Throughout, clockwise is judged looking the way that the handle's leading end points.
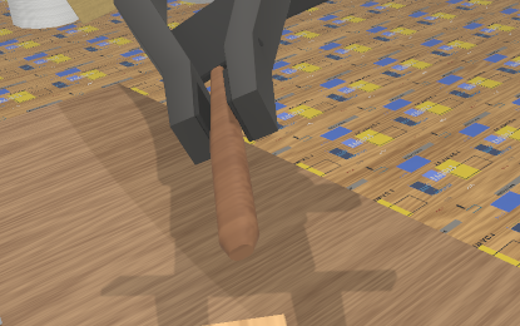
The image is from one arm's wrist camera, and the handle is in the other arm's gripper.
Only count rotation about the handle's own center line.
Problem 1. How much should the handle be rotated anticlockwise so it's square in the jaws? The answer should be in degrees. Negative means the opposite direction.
10

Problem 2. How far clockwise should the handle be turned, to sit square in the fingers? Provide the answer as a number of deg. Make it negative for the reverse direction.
-10
